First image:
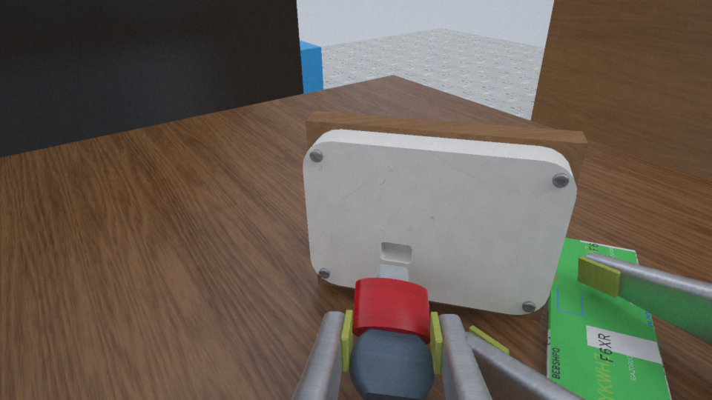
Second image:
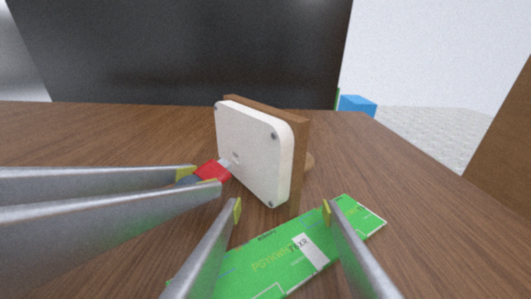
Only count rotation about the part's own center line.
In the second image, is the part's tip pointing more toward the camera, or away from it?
away
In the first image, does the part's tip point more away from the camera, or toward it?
away
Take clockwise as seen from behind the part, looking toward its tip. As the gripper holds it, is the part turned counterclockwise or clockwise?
clockwise
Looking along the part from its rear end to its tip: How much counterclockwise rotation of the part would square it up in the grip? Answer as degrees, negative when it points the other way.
+13
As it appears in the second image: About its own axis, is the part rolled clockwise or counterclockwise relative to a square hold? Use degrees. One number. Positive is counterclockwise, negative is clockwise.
-13
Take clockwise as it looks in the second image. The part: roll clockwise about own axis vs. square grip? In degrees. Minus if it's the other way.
+13
